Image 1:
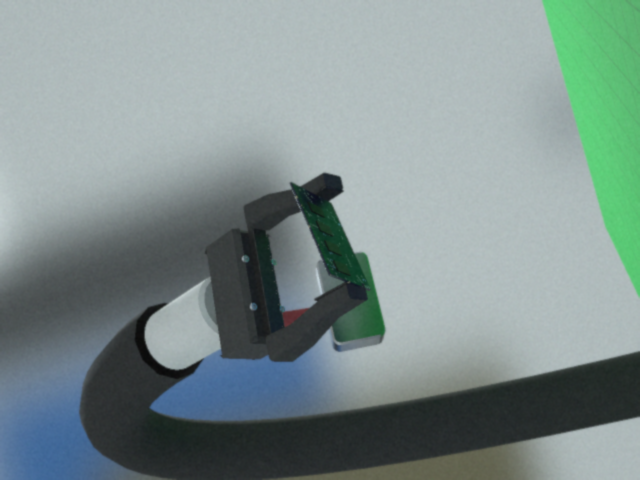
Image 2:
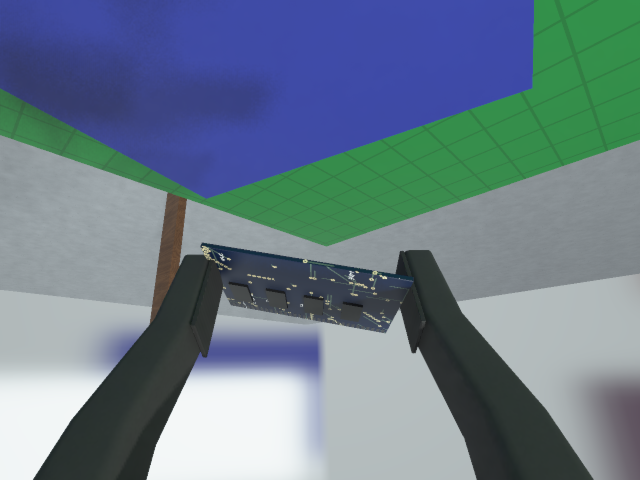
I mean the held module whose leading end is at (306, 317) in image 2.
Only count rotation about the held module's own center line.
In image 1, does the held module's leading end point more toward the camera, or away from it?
toward
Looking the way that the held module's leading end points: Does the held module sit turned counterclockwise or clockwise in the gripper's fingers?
clockwise
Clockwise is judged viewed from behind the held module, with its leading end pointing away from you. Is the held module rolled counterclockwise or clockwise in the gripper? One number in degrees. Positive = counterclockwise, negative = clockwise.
-12
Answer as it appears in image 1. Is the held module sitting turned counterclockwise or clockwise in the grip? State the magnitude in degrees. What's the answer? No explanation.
counterclockwise, 12°
